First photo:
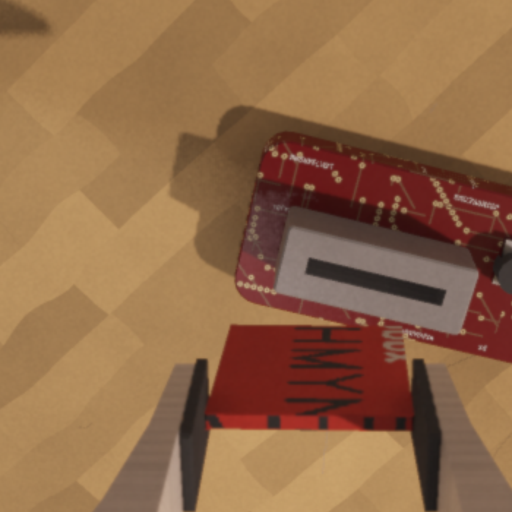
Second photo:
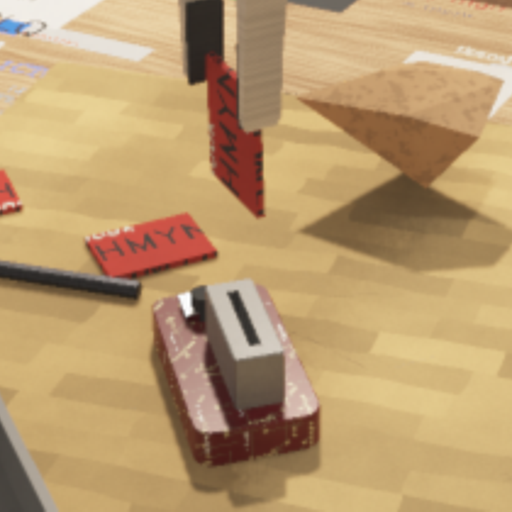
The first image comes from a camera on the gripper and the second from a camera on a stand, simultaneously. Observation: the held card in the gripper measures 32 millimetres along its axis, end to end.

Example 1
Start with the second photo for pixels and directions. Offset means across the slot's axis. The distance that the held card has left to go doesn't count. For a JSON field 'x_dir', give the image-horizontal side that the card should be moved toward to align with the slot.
right
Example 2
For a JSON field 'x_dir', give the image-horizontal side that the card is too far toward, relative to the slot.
left
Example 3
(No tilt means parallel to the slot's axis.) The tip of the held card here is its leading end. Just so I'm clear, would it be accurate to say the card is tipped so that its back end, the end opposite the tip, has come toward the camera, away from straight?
Yes
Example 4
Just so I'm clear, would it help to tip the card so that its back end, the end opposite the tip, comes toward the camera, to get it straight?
No
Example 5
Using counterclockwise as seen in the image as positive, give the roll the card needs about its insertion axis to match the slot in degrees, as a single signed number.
-14
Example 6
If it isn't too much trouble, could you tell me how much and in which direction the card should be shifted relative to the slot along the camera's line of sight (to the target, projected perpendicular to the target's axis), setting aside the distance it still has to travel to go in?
12.4 mm away from the camera
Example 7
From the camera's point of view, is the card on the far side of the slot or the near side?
The near side
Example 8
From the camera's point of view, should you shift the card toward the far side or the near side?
The far side
